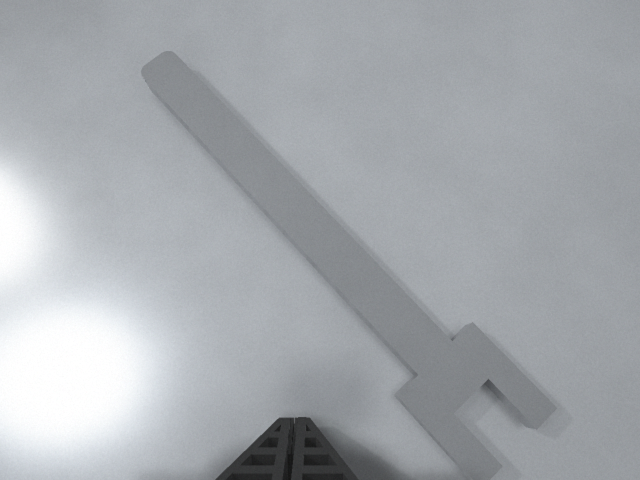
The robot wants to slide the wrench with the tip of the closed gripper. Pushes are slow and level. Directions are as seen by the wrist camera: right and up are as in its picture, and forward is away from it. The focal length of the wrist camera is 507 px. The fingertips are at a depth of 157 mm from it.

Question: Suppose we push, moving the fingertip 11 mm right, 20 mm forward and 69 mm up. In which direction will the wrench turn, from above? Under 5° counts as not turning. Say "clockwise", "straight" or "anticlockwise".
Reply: straight
